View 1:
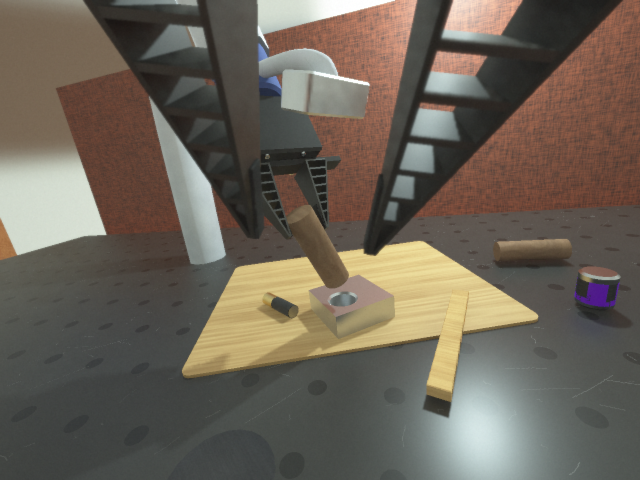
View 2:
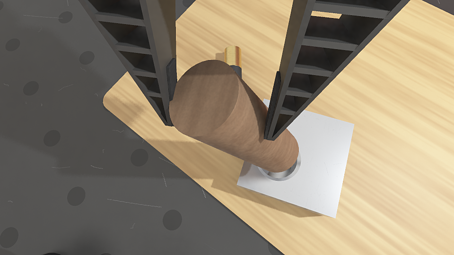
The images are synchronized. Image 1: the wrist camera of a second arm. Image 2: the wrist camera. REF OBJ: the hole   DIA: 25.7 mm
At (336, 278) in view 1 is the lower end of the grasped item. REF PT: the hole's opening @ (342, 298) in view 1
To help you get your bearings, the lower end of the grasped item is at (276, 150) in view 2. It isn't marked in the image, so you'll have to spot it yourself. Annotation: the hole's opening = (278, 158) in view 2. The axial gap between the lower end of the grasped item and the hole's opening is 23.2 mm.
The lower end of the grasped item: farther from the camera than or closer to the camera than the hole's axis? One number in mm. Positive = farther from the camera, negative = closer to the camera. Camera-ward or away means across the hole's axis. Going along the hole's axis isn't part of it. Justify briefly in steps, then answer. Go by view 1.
View 1: bottom at (336, 278), hole at (342, 298)
View 2: bottom at (276, 150), hole at (278, 158)
Let g be the gap along the axis, d the offset away from view 1's camera, and s the offset to the right in view 1
s ≈ -3.7 mm
In view 1 it looks 19.1 mm out along the axis: 0.88 g + 0.48 d = 19.1
In view 2 it looks 2.6 mm out along the axis: 0.22 g + 0.98 d + 0.01 s = 2.6
Solving: g = 23.1 mm, d = -2.5 mm
Final answer: -2.5
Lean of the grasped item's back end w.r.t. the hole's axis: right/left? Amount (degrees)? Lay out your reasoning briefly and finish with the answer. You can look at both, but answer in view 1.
Bottom at (336, 278)
50 mm back along its center line: (312, 238)
If it were straight, that would be at (331, 227)
The difference has a component of 18.8 px left
At about 1.13 px/mm, that's 18.8 / 1.13 = 16.6 mm
Its back end leans asin(16.6 / 50) = 19° that way, so its bottom points right
Final answer: 19 deg left
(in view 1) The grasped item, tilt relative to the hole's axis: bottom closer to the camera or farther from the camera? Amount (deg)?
16 deg farther
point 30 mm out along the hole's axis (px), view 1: (339, 270)
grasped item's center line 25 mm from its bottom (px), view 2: (261, 139)
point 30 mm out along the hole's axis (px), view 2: (286, 149)
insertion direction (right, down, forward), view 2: [0.05, 0.29, 0.96]
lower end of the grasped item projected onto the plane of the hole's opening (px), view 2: (271, 157)
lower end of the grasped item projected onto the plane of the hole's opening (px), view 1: (339, 300)
